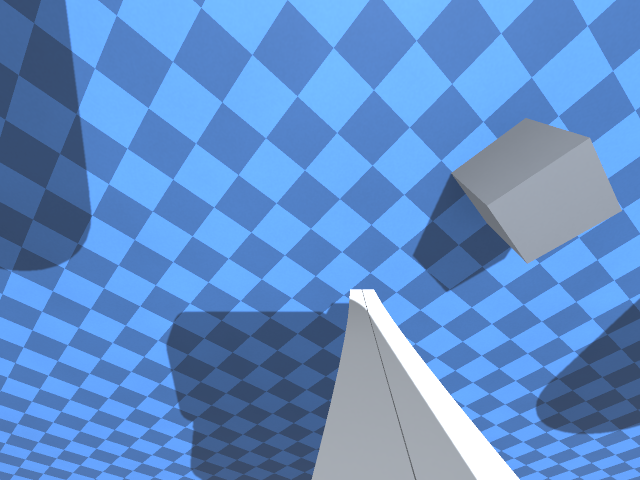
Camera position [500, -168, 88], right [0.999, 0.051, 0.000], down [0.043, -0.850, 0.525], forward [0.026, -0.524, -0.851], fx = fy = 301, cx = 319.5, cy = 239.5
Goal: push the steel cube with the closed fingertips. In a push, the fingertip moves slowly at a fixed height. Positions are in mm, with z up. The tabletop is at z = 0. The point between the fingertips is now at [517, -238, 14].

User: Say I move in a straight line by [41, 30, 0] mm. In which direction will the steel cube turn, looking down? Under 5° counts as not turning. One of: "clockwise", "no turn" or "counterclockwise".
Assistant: counterclockwise

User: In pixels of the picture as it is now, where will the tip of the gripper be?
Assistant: [514, 233]

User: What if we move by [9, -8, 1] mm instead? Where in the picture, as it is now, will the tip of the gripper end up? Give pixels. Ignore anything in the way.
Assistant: [383, 326]

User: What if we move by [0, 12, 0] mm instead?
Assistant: [364, 276]

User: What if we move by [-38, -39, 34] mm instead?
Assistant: [231, 477]

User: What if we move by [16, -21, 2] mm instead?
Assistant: [397, 352]

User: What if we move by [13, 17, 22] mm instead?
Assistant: [431, 322]

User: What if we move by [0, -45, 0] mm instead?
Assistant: [346, 386]
